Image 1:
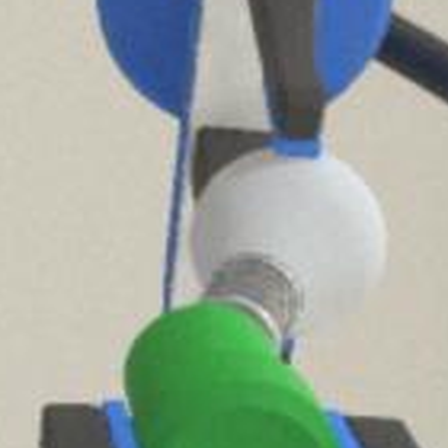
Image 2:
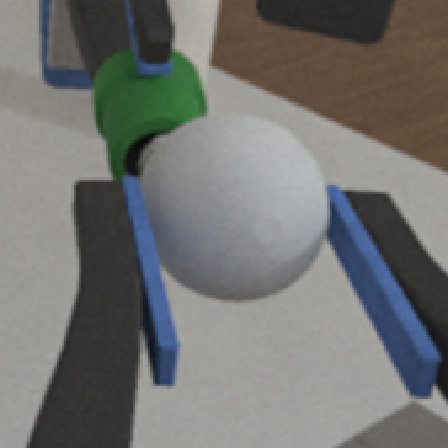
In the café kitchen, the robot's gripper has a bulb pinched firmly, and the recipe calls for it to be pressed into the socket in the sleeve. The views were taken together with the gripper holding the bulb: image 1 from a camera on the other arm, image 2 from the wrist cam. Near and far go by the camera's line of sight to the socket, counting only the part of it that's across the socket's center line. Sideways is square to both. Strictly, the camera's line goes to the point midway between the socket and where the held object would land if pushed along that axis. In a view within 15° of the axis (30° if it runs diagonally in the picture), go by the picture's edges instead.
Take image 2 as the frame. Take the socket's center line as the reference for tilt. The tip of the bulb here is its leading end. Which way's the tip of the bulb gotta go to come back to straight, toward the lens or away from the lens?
Toward
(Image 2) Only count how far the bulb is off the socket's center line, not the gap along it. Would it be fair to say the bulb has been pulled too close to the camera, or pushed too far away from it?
pulled
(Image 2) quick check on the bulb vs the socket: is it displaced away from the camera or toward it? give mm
toward the camera, 5.1 mm
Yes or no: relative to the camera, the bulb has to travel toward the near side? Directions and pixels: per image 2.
No
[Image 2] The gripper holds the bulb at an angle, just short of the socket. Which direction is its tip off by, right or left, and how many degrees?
Left, 15 degrees
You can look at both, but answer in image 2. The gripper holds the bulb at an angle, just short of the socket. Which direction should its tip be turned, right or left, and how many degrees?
Right, 15 degrees
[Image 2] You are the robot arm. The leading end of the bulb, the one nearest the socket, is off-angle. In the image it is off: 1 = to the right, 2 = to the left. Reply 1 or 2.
2
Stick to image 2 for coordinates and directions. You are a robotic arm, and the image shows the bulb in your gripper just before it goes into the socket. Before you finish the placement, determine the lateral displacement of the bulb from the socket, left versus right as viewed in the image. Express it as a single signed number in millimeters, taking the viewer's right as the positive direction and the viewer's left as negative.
+1.7 mm
